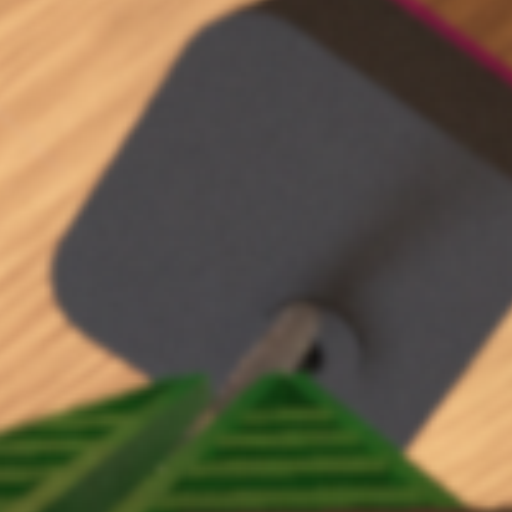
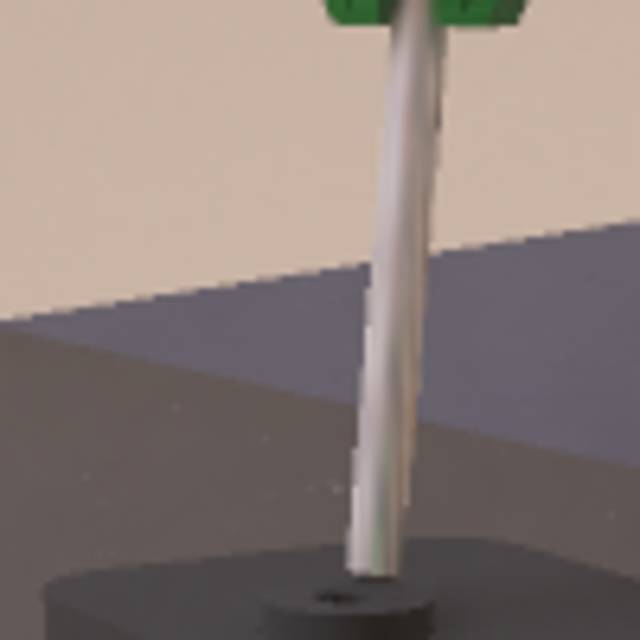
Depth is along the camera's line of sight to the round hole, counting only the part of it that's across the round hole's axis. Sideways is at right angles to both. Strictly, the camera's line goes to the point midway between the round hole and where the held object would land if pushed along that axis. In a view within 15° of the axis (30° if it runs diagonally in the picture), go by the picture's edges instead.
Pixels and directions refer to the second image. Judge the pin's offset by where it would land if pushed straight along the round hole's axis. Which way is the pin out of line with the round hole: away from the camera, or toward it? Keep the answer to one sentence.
It is out of line away from the camera.

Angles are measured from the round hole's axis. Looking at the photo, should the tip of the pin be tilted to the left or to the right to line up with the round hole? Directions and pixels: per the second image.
To the right.

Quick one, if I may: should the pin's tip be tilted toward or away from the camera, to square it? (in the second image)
Away

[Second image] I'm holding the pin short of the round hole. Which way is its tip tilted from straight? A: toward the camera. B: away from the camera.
A

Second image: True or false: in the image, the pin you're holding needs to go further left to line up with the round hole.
True

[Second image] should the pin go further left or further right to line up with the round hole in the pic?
further left
